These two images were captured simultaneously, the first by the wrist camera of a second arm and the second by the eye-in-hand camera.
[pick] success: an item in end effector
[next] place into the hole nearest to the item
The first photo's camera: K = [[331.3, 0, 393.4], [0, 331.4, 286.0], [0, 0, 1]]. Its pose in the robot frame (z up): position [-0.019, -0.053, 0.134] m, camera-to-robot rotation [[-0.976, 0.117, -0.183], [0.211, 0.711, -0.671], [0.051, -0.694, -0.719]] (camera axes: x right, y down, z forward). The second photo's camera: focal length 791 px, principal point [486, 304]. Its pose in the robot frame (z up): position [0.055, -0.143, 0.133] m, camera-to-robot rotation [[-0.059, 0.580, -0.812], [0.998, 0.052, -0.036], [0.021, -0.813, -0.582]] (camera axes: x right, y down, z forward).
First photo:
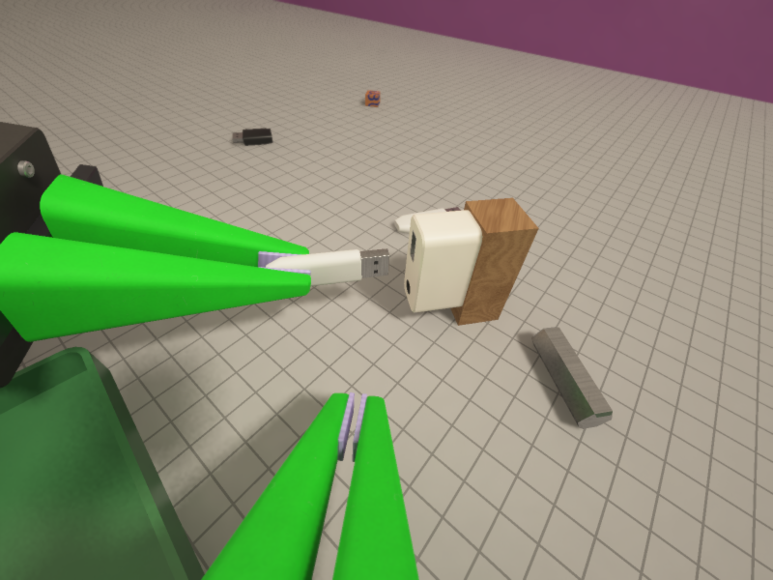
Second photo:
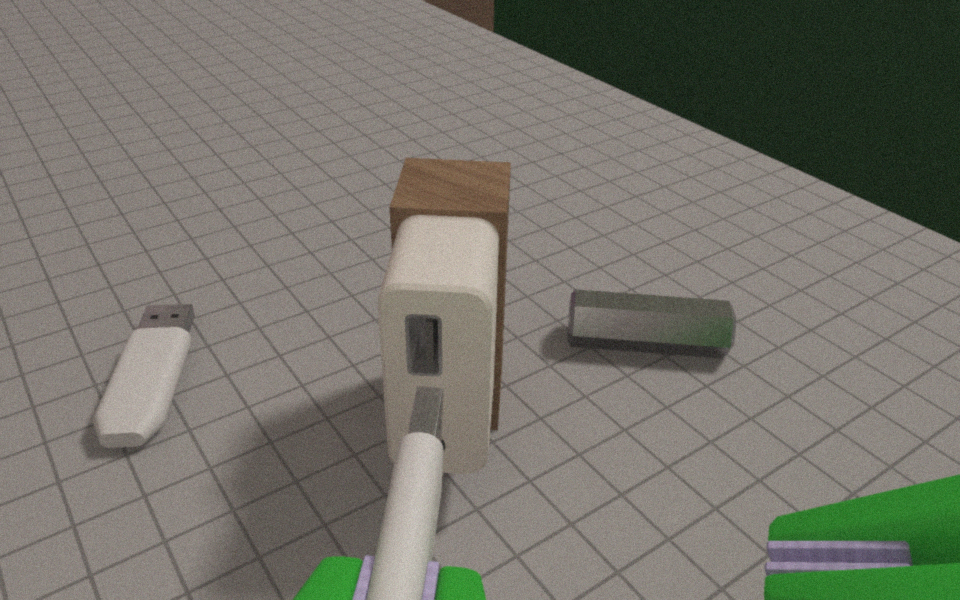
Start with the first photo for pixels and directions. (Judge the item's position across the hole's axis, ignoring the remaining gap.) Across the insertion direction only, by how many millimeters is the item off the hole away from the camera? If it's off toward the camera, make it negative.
+2.0 mm
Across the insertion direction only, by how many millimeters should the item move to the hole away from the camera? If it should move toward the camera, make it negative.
-2.0 mm
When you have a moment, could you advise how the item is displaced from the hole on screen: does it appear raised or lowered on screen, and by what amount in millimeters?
Lowered, 5.6 mm
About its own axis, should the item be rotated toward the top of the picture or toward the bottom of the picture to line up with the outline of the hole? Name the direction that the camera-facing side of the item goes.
Up
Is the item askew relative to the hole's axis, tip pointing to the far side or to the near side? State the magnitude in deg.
0°
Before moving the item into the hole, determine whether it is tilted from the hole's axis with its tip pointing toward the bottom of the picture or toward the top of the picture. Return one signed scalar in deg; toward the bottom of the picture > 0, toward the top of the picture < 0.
0
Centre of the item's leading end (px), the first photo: [388, 262]
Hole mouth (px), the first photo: [413, 246]
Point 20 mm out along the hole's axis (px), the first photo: [366, 250]
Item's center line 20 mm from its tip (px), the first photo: [341, 267]
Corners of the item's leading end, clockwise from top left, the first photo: [387, 248], [389, 255], [388, 275], [386, 268]
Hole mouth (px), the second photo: [424, 346]
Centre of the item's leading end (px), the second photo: [429, 412]
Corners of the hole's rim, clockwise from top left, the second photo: [408, 316], [437, 318], [438, 373], [410, 372]
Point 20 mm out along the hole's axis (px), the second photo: [408, 424]
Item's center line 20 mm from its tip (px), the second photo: [414, 504]
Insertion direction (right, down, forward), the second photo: [0.06, -0.58, 0.81]
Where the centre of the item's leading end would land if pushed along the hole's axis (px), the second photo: [436, 370]
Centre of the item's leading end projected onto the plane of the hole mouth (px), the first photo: [413, 259]
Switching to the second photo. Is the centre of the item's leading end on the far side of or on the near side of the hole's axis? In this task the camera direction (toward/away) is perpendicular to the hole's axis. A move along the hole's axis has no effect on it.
Far side
